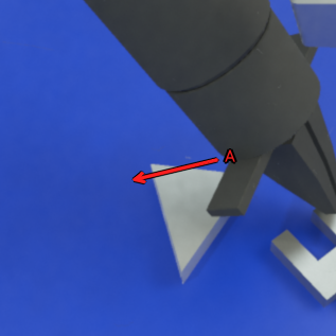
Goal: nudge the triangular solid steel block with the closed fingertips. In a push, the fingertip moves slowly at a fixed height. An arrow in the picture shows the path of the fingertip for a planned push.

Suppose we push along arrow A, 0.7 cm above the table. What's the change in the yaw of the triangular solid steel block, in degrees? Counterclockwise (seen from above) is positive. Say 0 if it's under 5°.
17

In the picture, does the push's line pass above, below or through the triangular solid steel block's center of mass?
Above it

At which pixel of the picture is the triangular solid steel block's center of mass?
(194, 208)

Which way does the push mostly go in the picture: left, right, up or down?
left
